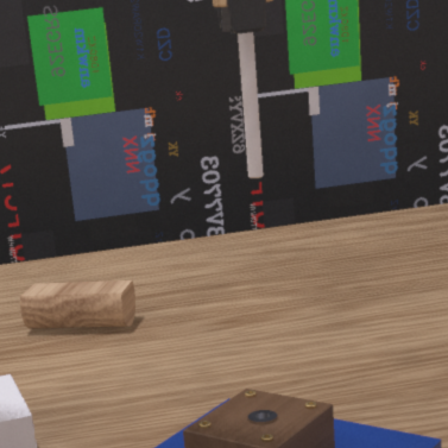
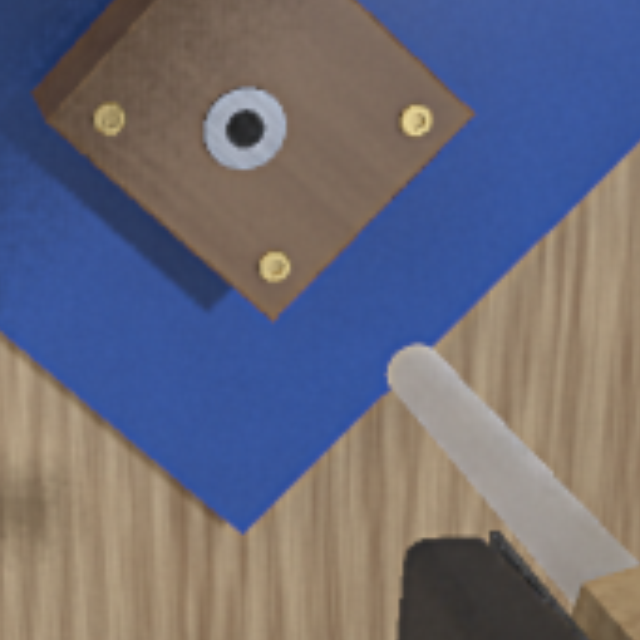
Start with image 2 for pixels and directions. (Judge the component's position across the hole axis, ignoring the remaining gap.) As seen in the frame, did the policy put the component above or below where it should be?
Below

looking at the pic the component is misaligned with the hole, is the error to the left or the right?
to the left

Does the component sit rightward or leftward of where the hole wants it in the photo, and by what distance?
Leftward, 3.0 mm
